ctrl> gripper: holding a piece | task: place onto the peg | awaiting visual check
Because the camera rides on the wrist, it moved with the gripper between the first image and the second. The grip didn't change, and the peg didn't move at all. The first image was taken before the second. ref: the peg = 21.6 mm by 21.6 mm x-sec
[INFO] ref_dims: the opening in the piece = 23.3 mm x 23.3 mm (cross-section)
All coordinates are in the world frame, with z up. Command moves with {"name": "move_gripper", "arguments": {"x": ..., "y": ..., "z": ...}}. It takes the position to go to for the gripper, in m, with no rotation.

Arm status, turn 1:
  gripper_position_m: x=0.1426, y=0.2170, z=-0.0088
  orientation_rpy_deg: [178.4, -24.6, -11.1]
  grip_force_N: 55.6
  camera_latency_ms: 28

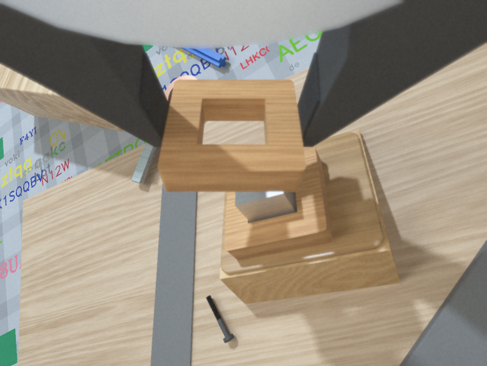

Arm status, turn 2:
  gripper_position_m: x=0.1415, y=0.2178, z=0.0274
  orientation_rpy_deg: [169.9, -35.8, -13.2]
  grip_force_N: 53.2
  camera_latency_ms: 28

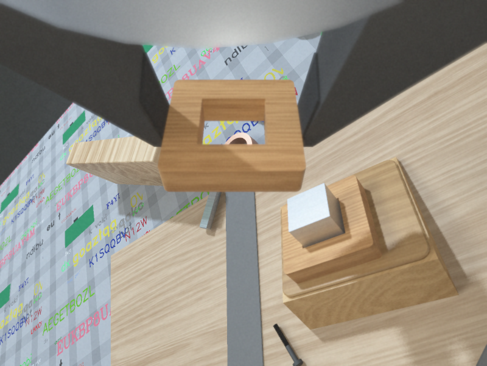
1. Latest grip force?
53.2 N
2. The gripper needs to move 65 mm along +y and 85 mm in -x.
{"name": "move_gripper", "arguments": {"x": 0.0565, "y": 0.2828, "z": 0.0274}}
